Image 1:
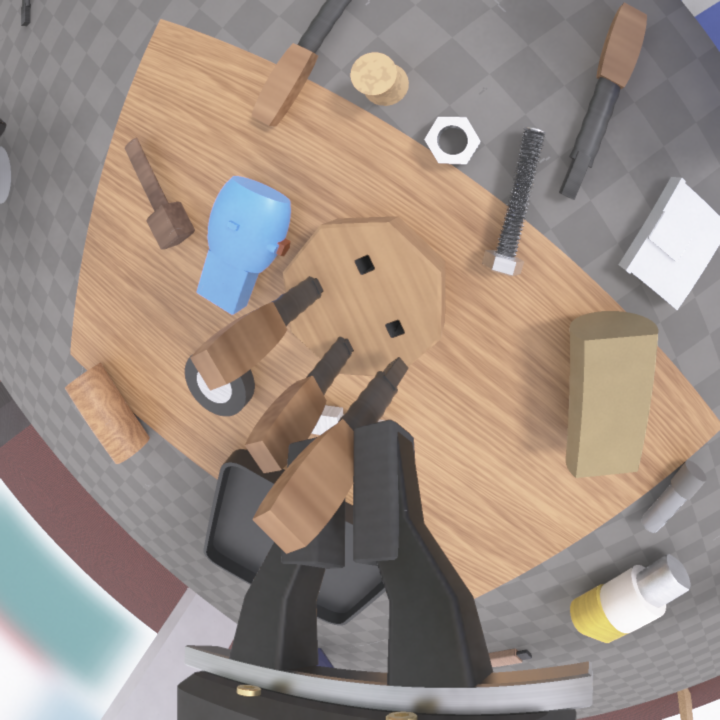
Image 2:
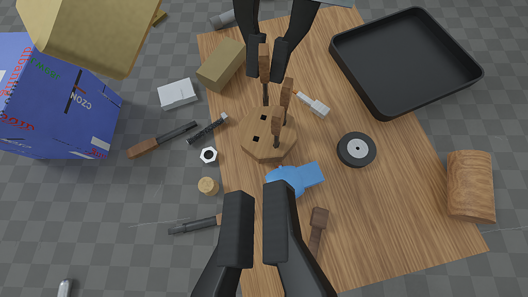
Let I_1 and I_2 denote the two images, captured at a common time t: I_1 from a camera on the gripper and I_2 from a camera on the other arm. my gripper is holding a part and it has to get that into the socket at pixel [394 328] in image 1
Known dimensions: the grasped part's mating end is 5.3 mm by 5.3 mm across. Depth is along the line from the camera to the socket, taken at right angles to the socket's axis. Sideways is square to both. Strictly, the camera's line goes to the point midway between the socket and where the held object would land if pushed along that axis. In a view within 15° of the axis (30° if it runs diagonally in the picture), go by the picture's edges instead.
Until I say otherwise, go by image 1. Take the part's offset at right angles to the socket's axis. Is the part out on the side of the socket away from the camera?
Yes

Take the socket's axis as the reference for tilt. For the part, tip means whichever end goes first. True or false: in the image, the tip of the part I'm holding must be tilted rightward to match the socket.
False

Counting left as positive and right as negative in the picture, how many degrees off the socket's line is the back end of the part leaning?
5.7°

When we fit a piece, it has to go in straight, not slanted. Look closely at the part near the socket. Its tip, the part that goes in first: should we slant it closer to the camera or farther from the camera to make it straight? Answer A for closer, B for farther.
A

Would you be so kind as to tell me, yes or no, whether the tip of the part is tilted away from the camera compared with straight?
Yes

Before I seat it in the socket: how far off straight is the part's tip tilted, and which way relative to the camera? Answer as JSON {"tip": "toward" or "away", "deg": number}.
{"tip": "away", "deg": 2.3}

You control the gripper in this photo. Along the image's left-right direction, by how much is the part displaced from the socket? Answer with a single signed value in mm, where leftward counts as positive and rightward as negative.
-7 mm

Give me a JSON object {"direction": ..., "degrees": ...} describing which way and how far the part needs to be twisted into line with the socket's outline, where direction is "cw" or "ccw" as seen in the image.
{"direction": "cw", "degrees": 17.9}

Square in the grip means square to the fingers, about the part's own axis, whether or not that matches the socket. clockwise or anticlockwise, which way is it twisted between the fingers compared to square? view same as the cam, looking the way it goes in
anticlockwise

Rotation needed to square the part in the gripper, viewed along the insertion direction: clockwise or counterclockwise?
Clockwise
